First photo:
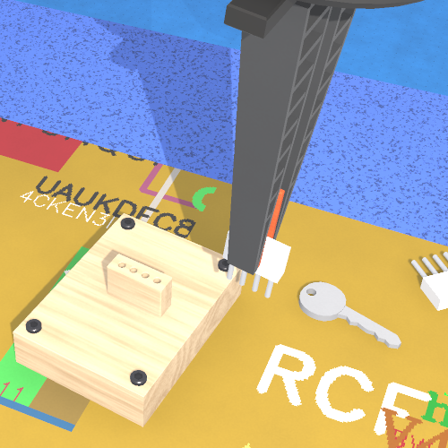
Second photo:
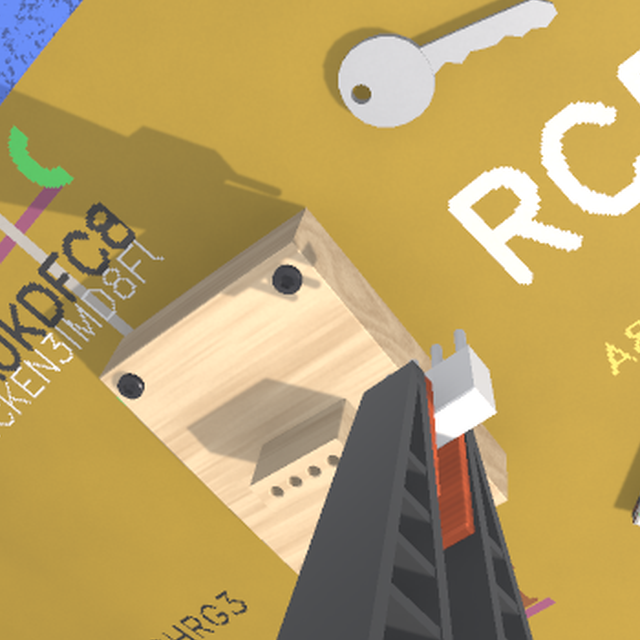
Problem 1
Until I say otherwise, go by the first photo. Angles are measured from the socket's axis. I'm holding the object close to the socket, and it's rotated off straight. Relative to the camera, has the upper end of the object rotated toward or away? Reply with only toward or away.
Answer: toward
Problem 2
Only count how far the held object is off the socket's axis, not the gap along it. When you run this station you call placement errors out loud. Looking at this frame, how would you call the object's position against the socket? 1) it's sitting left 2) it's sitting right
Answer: 2
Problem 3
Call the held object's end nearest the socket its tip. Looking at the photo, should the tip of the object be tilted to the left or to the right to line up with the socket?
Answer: To the right.
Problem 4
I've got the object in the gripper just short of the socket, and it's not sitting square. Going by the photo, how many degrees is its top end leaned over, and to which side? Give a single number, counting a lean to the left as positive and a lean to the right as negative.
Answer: -4°
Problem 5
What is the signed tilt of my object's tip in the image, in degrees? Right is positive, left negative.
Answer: -4°
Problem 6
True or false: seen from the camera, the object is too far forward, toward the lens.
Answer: True
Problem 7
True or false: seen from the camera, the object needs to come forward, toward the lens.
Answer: False
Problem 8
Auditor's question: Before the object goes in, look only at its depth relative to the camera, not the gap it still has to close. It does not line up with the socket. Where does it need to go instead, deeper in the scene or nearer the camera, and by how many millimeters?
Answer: Deeper in the scene, 6.7 mm
